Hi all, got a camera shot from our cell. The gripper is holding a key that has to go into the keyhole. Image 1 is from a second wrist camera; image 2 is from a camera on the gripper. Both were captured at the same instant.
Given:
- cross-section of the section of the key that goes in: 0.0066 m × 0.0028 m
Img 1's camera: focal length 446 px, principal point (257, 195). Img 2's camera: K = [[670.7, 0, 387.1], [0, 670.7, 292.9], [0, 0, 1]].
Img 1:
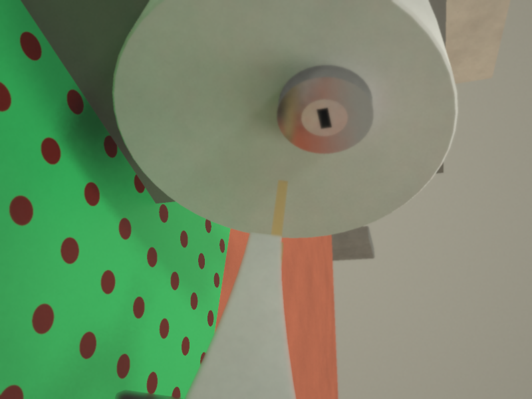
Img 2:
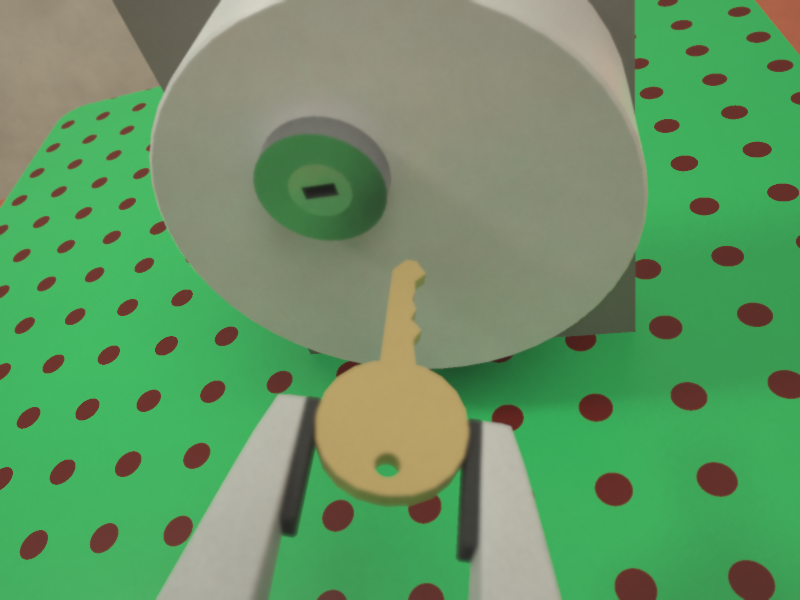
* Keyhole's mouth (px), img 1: (324, 118)
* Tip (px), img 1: (282, 182)
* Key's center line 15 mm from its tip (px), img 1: (277, 222)
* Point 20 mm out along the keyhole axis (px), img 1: (322, 169)
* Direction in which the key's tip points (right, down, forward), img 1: [0.13, -0.75, 0.65]
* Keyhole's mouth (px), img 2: (320, 191)
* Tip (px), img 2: (410, 265)
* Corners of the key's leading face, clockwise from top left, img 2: (406, 259), (416, 261), (415, 270), (405, 269)
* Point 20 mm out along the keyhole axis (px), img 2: (298, 264)
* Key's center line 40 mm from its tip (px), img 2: (389, 450)
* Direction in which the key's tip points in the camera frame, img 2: [0.11, -0.74, 0.66]
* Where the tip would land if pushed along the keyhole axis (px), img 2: (414, 238)
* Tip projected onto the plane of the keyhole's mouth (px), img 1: (284, 164)
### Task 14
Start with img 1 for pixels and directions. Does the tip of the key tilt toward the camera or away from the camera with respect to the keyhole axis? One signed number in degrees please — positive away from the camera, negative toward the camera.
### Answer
-1
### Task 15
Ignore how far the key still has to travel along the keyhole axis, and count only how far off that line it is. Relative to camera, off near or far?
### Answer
Far
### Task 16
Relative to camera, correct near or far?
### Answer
Near
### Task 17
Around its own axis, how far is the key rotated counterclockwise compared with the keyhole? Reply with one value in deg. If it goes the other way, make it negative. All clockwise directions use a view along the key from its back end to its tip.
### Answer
-19
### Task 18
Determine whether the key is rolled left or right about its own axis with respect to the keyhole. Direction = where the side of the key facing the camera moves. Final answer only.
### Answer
Right
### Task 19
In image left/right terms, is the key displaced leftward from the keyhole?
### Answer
Yes
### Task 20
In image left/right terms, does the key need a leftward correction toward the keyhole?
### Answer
No
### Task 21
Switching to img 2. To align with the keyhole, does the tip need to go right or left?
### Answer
Left
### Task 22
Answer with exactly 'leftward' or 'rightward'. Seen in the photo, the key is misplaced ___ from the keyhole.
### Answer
rightward
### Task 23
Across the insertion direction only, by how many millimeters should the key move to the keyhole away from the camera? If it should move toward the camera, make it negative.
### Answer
-6.9 mm
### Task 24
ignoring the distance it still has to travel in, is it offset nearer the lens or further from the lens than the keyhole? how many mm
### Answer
further from the lens, 6.9 mm
